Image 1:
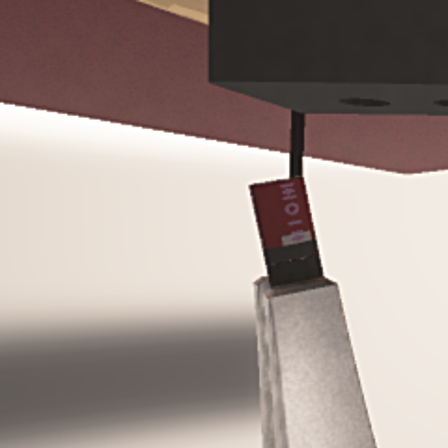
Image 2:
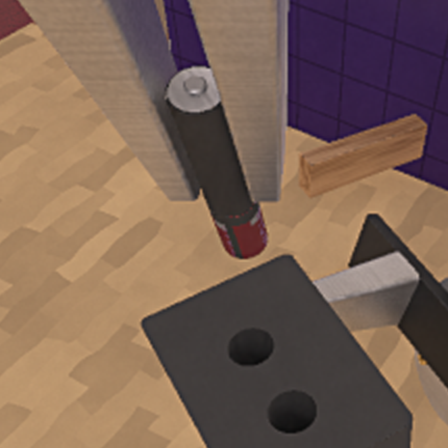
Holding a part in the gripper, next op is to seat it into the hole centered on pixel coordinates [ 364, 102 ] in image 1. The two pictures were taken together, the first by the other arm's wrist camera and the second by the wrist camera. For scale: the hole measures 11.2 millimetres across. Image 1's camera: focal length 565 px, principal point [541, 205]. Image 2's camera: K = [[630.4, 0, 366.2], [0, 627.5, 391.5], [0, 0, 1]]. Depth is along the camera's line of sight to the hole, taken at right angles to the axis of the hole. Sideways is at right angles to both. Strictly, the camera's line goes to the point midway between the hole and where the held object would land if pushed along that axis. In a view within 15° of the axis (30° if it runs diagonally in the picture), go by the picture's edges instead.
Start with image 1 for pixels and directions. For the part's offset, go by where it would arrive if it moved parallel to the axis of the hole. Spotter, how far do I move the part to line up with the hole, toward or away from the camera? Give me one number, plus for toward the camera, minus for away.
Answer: -3.4 mm

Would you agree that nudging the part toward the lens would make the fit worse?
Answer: Yes

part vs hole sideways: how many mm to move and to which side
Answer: 17.3 mm, right

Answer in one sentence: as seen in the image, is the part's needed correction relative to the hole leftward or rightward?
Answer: Its needed correction is rightward.

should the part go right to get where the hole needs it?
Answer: yes

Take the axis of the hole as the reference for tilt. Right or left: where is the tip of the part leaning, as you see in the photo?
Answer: left
